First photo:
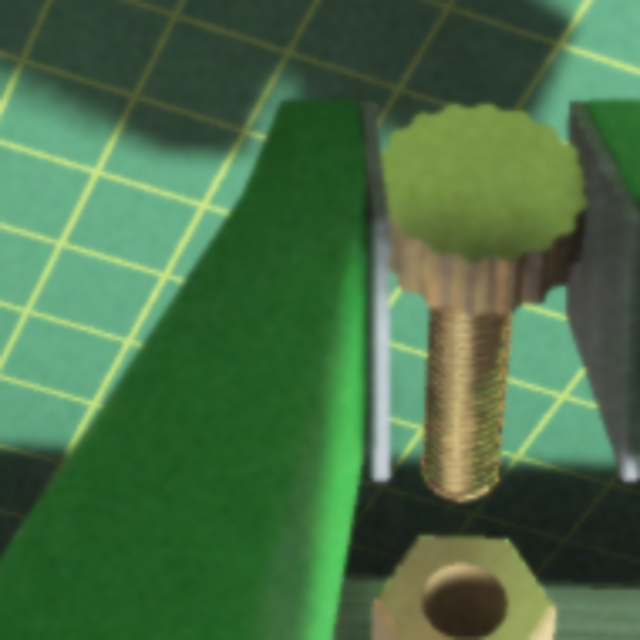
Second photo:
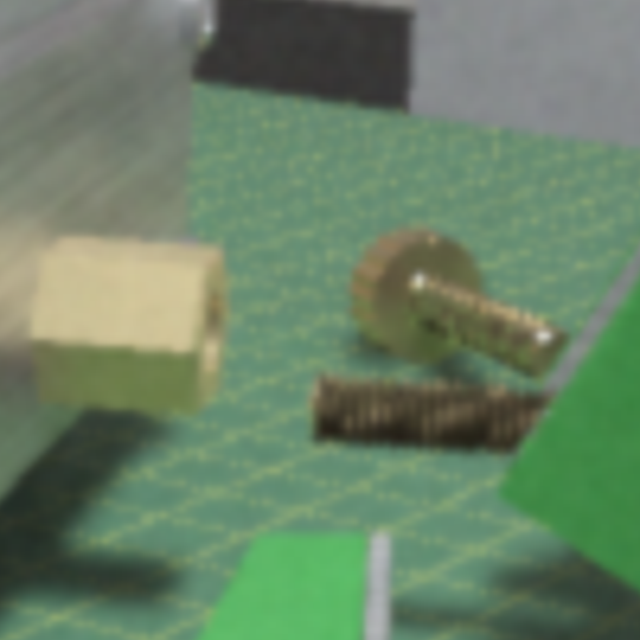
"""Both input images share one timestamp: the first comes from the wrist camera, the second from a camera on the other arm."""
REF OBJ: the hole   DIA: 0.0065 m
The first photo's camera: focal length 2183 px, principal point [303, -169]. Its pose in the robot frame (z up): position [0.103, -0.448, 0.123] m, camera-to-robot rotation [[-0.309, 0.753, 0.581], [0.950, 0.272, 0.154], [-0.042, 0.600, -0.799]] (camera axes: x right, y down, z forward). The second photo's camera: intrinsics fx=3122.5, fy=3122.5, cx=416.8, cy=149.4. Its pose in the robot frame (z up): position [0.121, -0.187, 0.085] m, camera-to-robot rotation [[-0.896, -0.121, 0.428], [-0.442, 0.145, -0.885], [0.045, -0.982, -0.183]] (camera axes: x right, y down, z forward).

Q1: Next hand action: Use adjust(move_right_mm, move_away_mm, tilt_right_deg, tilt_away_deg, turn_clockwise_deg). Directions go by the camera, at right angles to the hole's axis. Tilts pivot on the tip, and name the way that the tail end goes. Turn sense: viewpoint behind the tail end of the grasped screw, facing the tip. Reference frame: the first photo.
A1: adjust(1.0, -5.7, 0, 1, 0)
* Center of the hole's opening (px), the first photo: [464, 602]
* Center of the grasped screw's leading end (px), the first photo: [459, 469]
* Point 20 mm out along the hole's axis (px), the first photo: [476, 433]
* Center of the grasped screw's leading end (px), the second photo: [316, 408]
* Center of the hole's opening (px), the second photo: [213, 331]
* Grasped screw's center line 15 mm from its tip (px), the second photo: [505, 422]
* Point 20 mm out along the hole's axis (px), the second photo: [466, 351]
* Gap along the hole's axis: 8 mm
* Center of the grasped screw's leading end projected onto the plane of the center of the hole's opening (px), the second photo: [212, 400]
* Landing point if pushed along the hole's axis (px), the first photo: [455, 536]
